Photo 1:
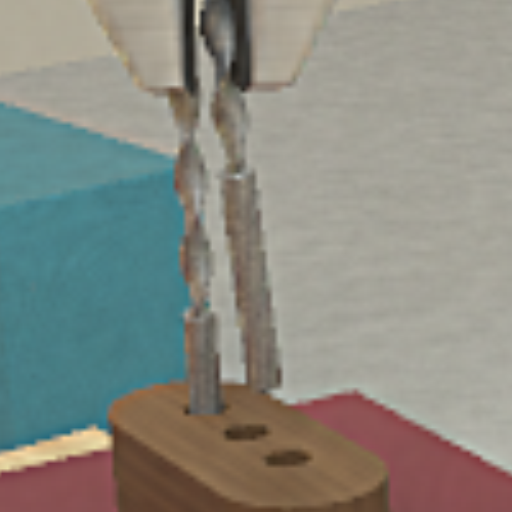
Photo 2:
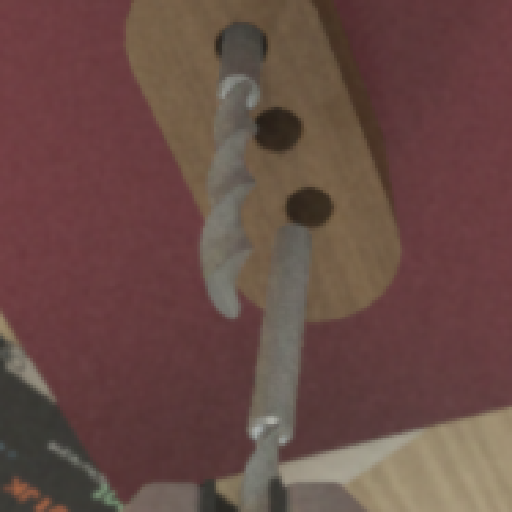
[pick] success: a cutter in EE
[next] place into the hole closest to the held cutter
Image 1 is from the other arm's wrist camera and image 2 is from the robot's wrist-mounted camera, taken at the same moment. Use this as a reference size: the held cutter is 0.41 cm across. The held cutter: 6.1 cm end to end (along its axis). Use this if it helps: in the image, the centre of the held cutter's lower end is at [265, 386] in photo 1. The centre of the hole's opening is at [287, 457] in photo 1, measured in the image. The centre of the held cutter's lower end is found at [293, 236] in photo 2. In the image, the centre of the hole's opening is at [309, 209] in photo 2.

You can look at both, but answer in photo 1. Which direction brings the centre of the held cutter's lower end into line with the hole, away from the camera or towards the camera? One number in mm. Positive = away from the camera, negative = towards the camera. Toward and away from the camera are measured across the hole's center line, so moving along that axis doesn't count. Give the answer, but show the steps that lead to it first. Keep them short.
Photo 1: leading end at [265, 386], hole at [287, 457]
Photo 2: leading end at [293, 236], hole at [309, 209]
Let g be the gap along the axis, d the offset away from photo 1's camera, and s the offset to the right in photo 1
s ≈ -2.0 mm
In photo 1 it looks 8.3 mm out along the axis: 0.93 g + 0.36 d = 8.3
In photo 2 it looks 2.8 mm out along the axis: 0.51 g - 0.85 d + 0.14 s = 2.8
Solving: g = 8.4 mm, d = 1.4 mm
Final answer: -1.4

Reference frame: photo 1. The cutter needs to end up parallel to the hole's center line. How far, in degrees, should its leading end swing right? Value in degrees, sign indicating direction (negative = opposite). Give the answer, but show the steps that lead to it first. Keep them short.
Leading end at [265, 386]
30 mm back along its center line: [233, 147]
If it were straight, that would be at [249, 132]
The difference has a component of 16.6 px left
At about 9.02 px/mm, that's 16.6 / 9.02 = 1.8 mm
Its rear end leans asin(1.8 / 30) = 3° that way, so its leading end points right
Final answer: -3

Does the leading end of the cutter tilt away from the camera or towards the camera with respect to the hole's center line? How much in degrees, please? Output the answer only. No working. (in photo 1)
9° away

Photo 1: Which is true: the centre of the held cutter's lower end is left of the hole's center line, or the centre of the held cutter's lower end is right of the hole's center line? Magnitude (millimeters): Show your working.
Leading end at [265, 386], hole at [287, 457]
Gap along the axis ≈ 8.3 mm
Pushed straight in, it lands at [270, 454]
Its miss has a component of 17.6 px left
Scale that way ≈ 8.66 px/mm
Offset = 17.6 / 8.66 = 2.0 mm
Final answer: 2.0 mm left
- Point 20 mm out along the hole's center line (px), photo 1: [277, 292]
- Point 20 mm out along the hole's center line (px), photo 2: [313, 312]
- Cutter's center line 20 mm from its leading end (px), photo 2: [277, 374]
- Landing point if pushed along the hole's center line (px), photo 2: [293, 196]
